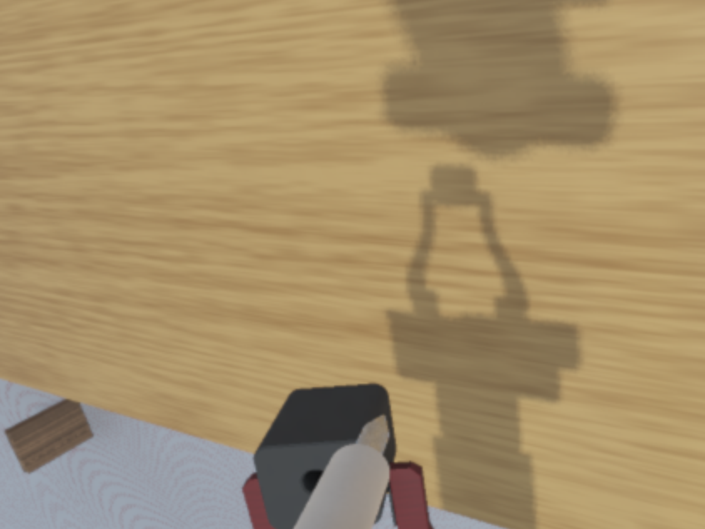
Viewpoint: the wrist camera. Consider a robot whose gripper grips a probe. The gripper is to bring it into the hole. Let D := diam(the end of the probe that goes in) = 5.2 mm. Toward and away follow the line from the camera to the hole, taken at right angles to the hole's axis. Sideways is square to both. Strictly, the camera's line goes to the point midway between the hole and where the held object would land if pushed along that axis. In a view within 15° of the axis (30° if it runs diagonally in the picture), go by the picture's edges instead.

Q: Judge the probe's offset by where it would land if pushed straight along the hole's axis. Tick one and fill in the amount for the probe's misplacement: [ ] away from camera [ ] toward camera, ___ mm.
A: Toward camera, 22 mm
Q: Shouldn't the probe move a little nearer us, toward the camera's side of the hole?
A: No
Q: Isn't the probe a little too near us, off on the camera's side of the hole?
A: Yes
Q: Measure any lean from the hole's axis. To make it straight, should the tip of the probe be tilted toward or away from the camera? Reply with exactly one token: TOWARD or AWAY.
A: TOWARD
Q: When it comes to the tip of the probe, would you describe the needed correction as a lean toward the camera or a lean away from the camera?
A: Toward
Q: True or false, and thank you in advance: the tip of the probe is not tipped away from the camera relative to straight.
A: False
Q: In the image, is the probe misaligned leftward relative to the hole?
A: No
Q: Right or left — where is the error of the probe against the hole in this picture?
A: Right
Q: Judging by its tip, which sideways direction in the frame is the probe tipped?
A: Right
